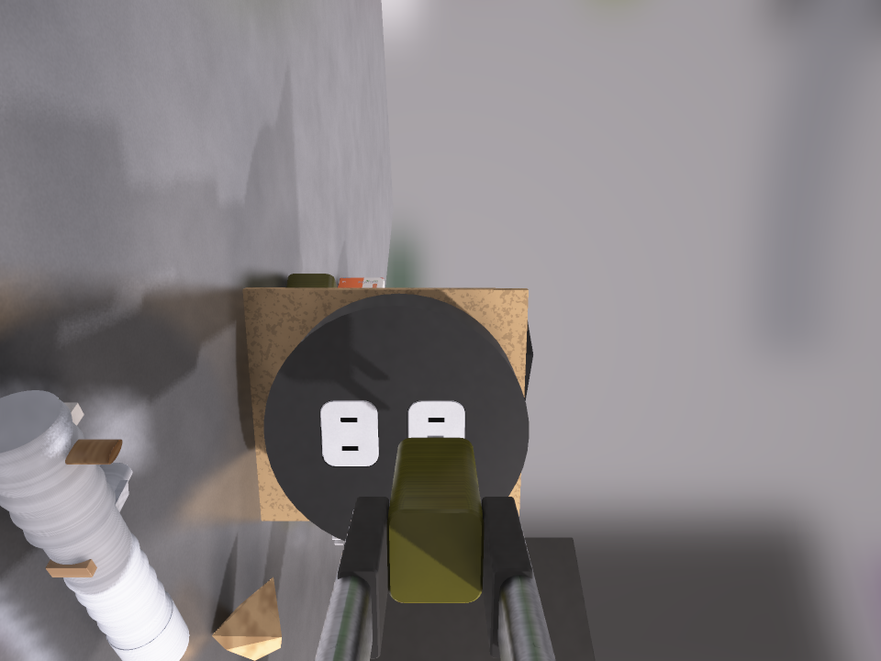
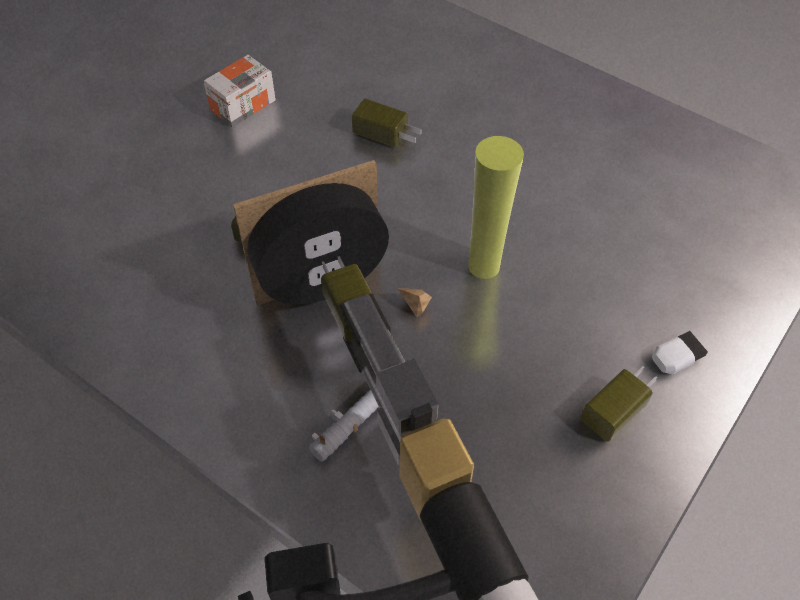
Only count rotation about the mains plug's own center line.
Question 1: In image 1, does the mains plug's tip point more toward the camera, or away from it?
away
